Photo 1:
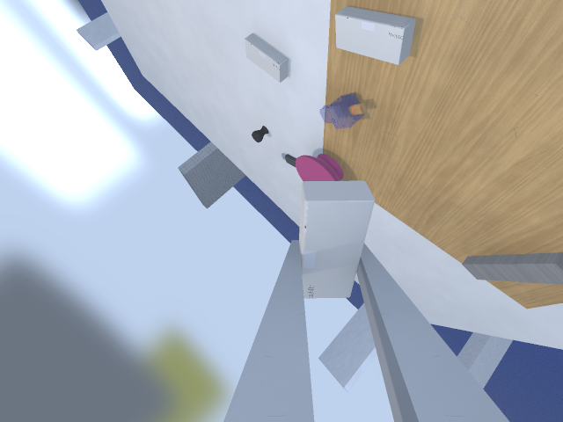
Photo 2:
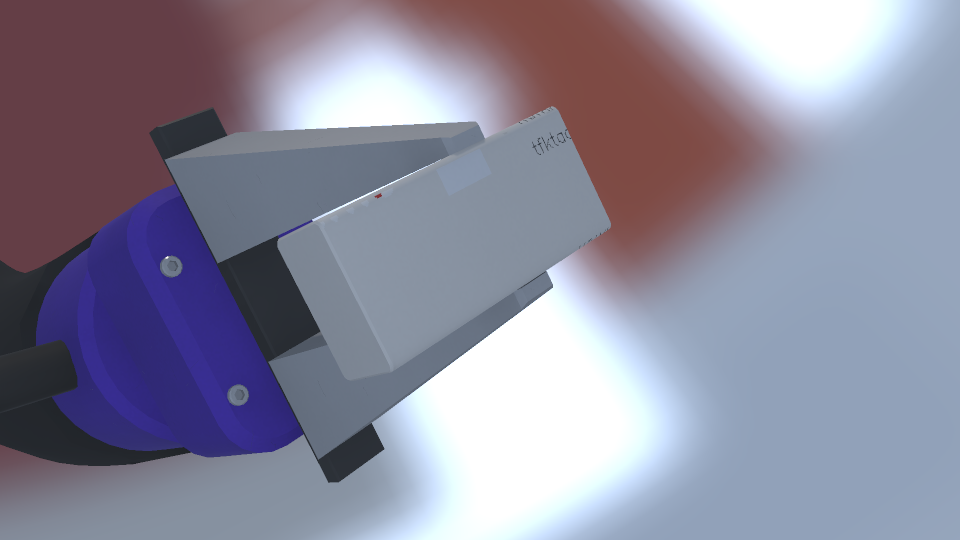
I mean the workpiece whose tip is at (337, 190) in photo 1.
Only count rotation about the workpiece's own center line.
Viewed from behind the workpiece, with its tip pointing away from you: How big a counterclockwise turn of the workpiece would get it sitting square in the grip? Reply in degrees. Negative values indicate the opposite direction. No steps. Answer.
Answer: 1
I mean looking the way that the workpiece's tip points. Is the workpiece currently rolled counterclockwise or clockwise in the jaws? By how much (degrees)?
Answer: Clockwise, 1°
